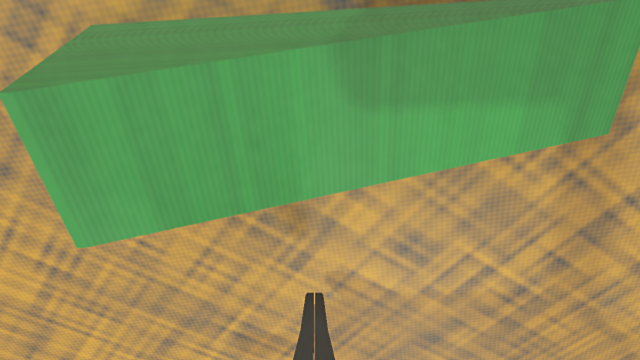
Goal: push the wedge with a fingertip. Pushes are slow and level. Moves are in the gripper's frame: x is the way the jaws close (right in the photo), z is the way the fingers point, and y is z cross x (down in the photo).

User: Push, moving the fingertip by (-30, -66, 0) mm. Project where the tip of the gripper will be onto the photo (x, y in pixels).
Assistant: (163, 72)

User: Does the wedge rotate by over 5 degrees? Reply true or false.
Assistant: true
